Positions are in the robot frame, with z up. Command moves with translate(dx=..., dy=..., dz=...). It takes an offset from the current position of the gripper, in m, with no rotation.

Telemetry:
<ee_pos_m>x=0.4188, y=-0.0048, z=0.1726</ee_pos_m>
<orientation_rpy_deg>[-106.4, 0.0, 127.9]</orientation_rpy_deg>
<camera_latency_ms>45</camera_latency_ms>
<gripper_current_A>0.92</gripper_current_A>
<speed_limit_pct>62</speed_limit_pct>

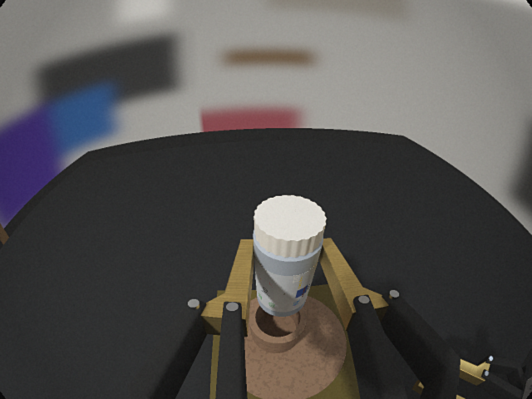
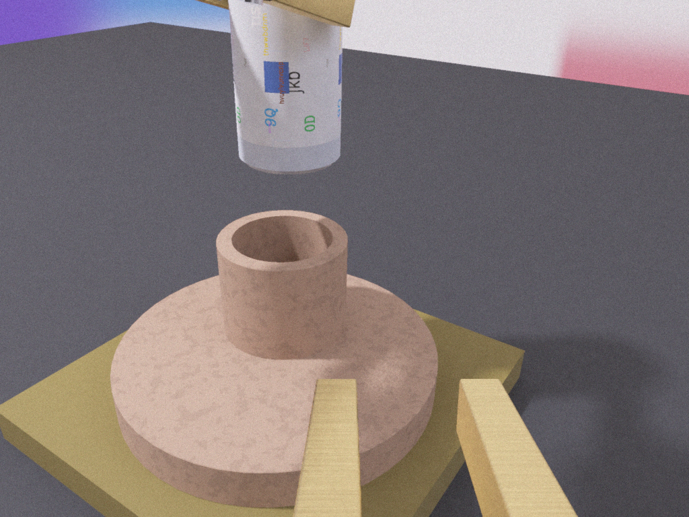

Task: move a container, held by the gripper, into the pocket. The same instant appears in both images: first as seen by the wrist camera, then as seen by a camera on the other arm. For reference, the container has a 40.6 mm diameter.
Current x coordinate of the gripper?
0.4188 m
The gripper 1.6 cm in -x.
translate(dx=-0.0160, dy=0.0000, dz=0.0000)
